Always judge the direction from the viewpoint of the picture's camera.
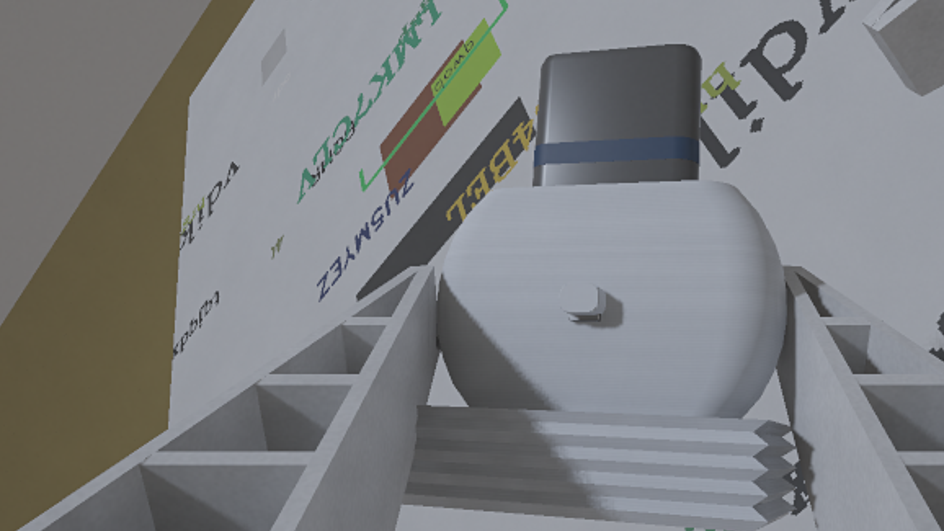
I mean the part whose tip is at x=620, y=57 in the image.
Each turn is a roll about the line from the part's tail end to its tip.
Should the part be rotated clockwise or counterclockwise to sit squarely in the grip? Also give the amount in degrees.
clockwise, 17.7°
